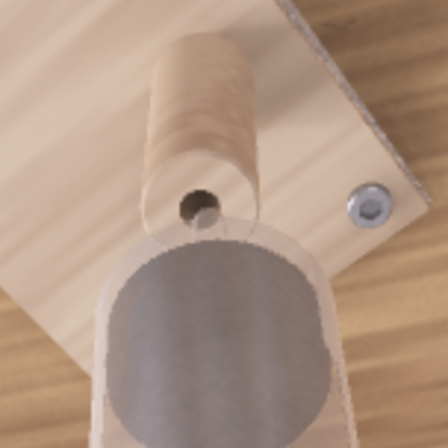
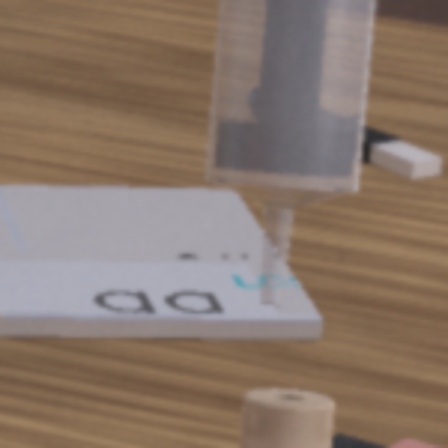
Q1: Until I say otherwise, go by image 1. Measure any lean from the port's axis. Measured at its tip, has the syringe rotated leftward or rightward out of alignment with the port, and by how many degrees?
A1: Leftward, 2°
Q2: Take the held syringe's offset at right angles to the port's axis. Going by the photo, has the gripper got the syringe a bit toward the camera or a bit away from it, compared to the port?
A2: A bit toward the camera, 5.0 mm.
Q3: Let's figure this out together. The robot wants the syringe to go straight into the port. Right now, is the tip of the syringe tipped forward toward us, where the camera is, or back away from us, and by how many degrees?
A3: Forward toward us, 5 degrees.
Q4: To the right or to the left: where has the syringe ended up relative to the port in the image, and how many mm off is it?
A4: To the right, 0.9 mm
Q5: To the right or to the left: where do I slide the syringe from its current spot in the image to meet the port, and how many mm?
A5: To the left, 0.9 mm
